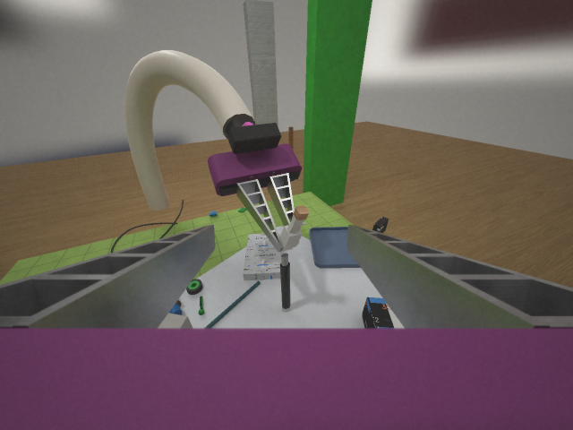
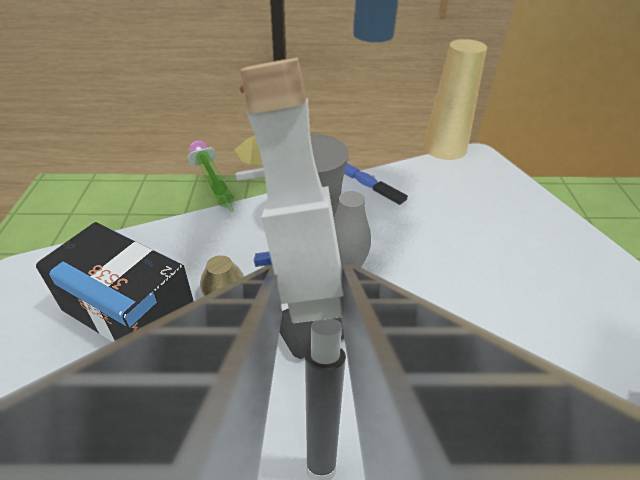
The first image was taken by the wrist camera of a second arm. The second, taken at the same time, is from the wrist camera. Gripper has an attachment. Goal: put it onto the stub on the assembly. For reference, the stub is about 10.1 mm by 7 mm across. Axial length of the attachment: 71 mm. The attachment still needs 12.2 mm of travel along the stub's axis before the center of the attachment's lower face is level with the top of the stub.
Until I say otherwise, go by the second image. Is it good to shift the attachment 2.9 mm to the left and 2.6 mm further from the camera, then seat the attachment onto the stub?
Not yet. That move goes the wrong way. Tilt the attachment's top 10° to the right and 18° nearer to the camera, pivoting on its leading end. Shift the attachment 2.9 mm to the right and 2.6 mm further from the camera. Then guide it straight on.

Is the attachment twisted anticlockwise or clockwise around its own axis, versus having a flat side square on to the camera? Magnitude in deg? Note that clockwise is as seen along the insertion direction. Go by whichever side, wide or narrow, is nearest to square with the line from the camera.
7° clockwise
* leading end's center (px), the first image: (285, 246)
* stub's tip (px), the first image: (284, 255)
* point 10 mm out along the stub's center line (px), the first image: (284, 249)
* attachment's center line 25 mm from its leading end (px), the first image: (290, 235)
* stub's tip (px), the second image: (326, 326)
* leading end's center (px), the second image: (317, 309)
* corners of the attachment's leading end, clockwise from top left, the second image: (294, 301), (342, 295), (343, 317), (291, 324)
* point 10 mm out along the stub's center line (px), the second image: (327, 307)
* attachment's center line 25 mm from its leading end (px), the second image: (303, 235)
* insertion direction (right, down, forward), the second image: [0.00, 0.73, 0.68]
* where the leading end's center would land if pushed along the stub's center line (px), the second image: (317, 332)
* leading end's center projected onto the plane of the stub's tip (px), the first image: (285, 253)
